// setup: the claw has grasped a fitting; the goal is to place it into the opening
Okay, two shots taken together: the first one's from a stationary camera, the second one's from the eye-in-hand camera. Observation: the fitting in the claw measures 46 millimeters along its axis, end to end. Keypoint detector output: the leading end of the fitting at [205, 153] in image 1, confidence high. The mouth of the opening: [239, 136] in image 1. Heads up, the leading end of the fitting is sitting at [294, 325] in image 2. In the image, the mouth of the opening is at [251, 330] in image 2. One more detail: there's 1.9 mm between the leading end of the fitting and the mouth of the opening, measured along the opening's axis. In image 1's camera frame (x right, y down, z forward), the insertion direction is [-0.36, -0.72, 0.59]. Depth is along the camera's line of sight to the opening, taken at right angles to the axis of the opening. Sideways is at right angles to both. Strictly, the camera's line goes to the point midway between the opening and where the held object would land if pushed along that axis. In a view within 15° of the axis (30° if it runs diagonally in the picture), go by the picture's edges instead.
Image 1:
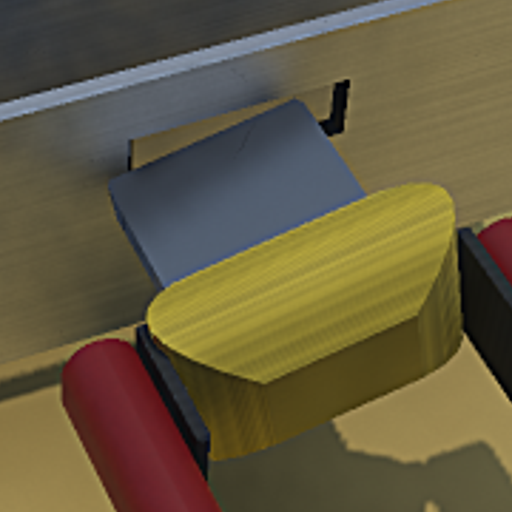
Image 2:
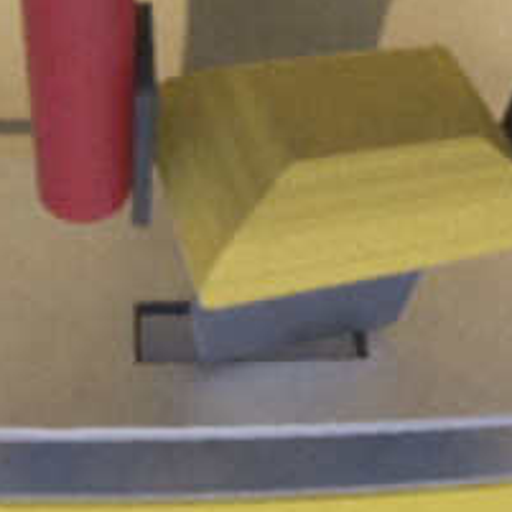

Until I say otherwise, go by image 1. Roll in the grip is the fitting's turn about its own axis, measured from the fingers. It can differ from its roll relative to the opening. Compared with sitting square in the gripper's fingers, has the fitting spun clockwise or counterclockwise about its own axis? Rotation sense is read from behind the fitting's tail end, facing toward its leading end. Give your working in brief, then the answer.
Across its leading end, its midline runs from [113, 194] to [296, 113]
Square in the fingers, that would run from [111, 180] to [297, 127]
So it's rolled about 12° counterclockwise
=> counterclockwise
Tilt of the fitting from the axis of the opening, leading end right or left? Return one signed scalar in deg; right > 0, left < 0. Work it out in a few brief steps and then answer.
Leading end at [205, 153]
30 mm back along its center line: [294, 297]
If it were straight, that would be at [294, 298]
The difference has a component of 0.2 px right
At about 7.44 px/mm, that's 0.2 / 7.44 = 0.0 mm
Its tail end leans asin(0.0 / 30) = 0° that way
=> 0
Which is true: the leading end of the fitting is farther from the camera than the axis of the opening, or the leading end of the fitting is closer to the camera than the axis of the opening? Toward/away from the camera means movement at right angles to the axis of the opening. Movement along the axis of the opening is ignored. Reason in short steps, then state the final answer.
Image 1: leading end at [205, 153], opening at [239, 136]
Image 2: leading end at [294, 325], opening at [251, 330]
Let g be the gap along the axis, d the offset away from image 1's camera, and s the offset to the right in image 1
s ≈ -5.4 mm
In image 1 it looks -0.5 mm out along the axis: 0.76 g + 0.64 d + 0.01 s = -0.5
In image 2 it looks 6.1 mm across the axis (right is positive): -0.68 d - 0.74 s = 6.1
Solving: g = 2.0 mm, d = -3.1 mm
=> closer
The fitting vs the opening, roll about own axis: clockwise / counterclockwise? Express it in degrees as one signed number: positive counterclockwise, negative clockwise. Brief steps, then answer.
Across its leading end, its midline runs from [113, 194] to [296, 113]
Matched to the opening, that would run from [111, 180] to [297, 127]
So it's rolled about 12° counterclockwise
=> 12
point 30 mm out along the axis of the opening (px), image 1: [329, 278]
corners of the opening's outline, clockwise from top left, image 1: [135, 143], [343, 85], [337, 129], [134, 187]
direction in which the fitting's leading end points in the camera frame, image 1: [-0.36, -0.72, 0.59]
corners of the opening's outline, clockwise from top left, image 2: [139, 306], [352, 304], [361, 353], [141, 357]
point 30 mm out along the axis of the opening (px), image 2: [282, 200]
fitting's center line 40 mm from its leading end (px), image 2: [353, 136]
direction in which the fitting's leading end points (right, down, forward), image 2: [-0.04, 0.59, 0.81]
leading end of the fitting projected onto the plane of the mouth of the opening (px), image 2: [292, 332]
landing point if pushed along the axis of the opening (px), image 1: [200, 145]
